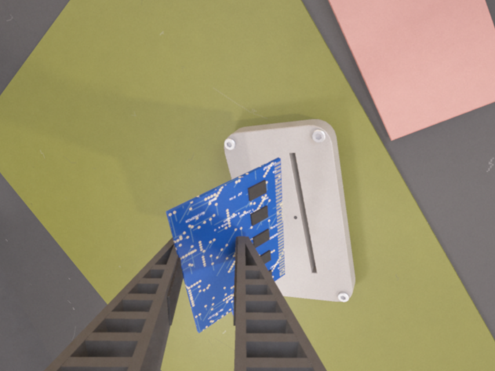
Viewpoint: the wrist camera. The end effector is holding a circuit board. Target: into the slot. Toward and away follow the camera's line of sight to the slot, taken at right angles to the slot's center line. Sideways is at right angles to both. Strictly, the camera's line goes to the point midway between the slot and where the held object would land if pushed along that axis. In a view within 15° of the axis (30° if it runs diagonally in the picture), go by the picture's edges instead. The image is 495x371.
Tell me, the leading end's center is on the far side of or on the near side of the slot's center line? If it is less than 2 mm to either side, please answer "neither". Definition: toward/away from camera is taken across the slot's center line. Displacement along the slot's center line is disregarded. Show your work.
Leading end at (282, 222), slot at (303, 217)
Gap along the axis ≈ 21.6 mm
Pushed straight in, it lands at (295, 201)
Its miss has a component of 9.1 px to the near side
Scale that way ≈ 1.52 px/mm
Offset = 9.1 / 1.52 = 6.0 mm
Final answer: Near side
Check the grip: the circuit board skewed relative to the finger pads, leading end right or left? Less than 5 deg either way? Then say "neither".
Right
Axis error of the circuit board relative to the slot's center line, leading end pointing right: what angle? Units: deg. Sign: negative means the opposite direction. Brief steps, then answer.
Leading end at (282, 222)
50 mm back along its center line: (196, 272)
If it were straight, that would be at (241, 287)
The difference has a component of 48.5 px left
At about 2.42 px/mm, that's 48.5 / 2.42 = 20.0 mm
Its rear end leans asin(20.0 / 50) = 24° that way, so its leading end points right
Final answer: 24
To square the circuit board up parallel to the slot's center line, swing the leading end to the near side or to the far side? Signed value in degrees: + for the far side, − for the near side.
19
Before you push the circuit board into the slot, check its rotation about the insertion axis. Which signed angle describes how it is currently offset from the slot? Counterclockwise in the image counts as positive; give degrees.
-14°
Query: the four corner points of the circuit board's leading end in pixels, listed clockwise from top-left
(278, 159), (281, 161), (285, 272), (283, 270)
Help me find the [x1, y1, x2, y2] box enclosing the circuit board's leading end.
[278, 159, 285, 272]
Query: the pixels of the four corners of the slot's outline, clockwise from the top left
(288, 153), (294, 153), (316, 273), (311, 272)
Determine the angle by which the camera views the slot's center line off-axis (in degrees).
35 deg
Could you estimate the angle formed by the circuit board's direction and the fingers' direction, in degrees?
55 deg
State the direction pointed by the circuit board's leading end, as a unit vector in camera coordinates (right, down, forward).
[0.78, -0.41, 0.47]
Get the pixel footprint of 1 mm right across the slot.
1.8
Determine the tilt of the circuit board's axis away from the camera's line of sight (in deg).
60 deg
